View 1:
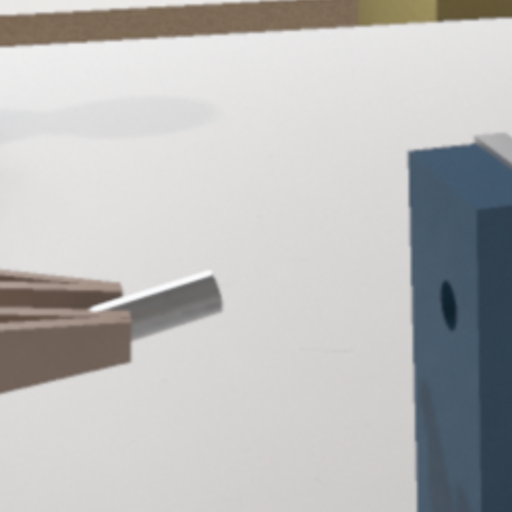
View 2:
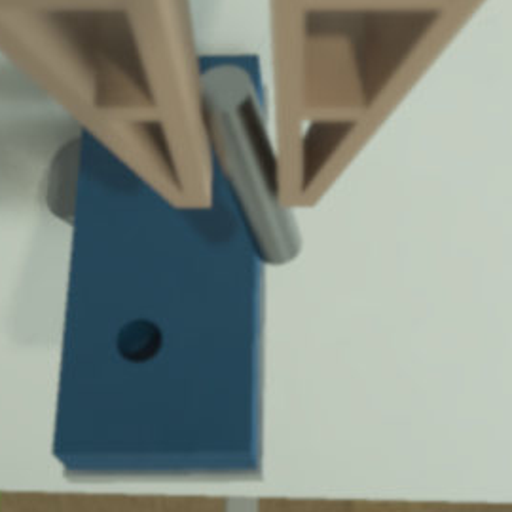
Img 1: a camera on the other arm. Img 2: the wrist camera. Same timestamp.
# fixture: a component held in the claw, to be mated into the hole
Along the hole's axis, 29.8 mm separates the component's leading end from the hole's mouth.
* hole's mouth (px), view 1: [448, 305]
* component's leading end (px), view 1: [214, 291]
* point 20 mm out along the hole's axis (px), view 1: [314, 324]
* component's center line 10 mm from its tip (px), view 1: [153, 311]
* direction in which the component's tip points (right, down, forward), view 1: [0.90, -0.27, 0.35]
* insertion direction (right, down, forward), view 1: [0.96, -0.11, 0.26]
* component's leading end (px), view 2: [278, 244]
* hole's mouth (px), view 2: [139, 340]
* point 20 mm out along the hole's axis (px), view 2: [114, 292]
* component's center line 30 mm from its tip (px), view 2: [225, 98]
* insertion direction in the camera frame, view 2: [0.04, 0.39, 0.92]
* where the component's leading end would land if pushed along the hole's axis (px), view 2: [289, 324]
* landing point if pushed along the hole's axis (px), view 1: [399, 267]
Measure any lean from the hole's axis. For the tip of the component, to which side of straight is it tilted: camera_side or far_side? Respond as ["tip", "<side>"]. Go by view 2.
["tip", "camera_side"]
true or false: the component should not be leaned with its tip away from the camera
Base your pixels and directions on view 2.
false
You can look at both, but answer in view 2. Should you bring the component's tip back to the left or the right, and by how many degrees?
The left, 5°
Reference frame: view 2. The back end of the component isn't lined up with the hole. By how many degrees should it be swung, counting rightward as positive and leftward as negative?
+5°
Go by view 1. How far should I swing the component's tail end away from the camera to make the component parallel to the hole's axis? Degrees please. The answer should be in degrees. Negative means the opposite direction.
5
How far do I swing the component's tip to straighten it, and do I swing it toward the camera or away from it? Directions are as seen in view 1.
5°, toward the camera
